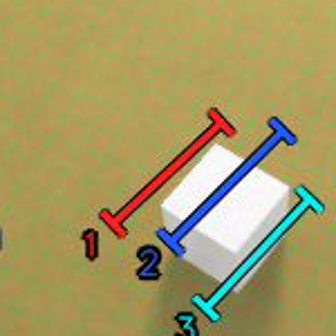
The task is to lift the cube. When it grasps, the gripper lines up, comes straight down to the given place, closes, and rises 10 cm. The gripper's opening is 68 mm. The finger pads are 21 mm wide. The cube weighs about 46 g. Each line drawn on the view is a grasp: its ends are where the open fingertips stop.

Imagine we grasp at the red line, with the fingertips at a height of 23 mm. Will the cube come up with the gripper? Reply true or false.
false
